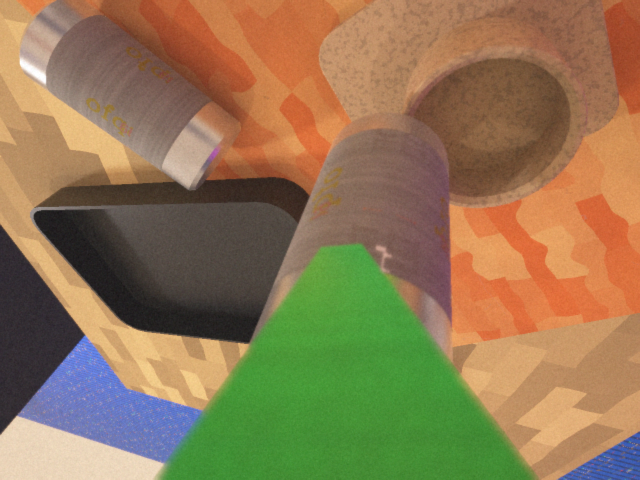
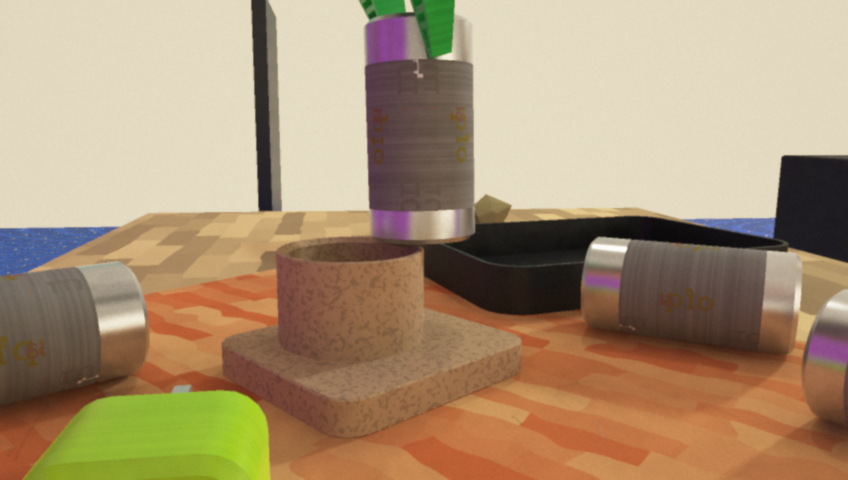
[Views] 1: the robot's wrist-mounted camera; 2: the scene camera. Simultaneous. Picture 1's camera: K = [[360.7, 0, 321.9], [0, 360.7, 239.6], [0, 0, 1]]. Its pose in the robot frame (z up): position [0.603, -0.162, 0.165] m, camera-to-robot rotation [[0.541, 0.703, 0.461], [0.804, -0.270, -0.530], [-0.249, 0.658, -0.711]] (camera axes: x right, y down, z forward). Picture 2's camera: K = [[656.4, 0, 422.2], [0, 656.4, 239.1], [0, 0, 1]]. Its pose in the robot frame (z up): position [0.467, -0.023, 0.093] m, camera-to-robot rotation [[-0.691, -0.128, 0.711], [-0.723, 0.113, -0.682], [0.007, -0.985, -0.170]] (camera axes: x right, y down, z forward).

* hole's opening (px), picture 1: (484, 139)
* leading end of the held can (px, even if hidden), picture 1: (386, 166)
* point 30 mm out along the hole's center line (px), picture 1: (492, 191)
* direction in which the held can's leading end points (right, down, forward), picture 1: [0.23, -0.69, 0.69]
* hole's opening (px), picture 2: (350, 248)
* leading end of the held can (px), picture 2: (422, 237)
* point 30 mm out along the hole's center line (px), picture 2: (349, 168)
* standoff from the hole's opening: 0.0011 m
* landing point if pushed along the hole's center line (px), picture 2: (422, 240)
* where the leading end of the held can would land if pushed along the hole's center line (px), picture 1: (386, 164)

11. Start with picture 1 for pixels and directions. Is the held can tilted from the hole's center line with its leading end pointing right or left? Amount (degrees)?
left, 1 degree

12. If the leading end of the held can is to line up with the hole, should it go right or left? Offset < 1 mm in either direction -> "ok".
right

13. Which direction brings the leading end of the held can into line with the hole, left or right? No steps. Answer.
right

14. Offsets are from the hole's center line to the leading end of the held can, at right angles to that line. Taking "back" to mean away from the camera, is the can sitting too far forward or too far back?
too far back

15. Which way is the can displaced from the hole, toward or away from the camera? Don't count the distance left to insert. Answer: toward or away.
away

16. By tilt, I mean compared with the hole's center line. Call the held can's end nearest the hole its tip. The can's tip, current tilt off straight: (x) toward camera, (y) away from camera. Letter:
x

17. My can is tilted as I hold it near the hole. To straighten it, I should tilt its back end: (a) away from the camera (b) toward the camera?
b
